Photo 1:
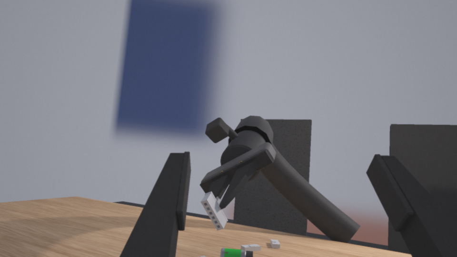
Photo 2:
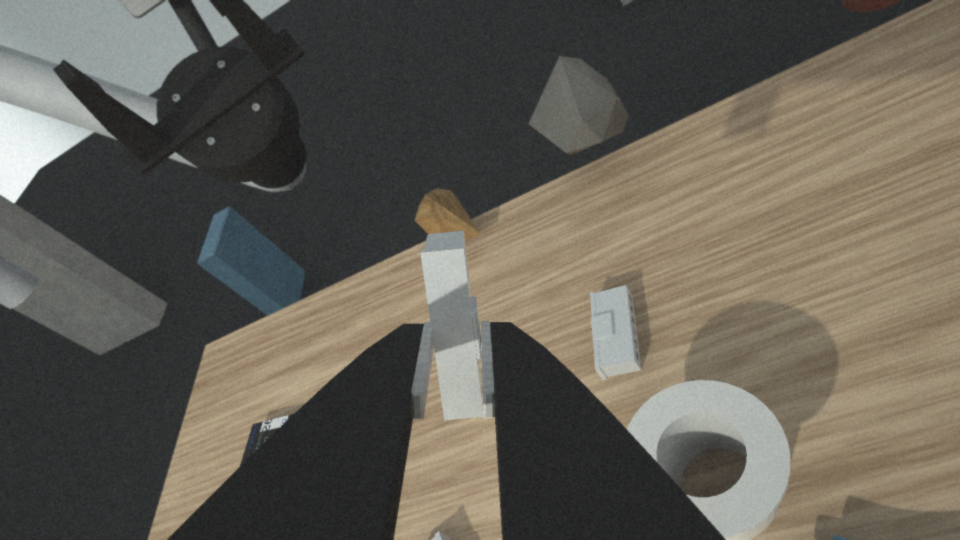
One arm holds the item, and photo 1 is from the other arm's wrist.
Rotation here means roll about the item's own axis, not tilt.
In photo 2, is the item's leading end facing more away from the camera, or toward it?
Away
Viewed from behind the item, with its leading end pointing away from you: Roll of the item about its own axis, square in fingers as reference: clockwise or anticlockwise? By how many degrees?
5° anticlockwise
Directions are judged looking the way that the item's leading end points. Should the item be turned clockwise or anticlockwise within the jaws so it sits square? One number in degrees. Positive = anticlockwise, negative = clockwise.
-5
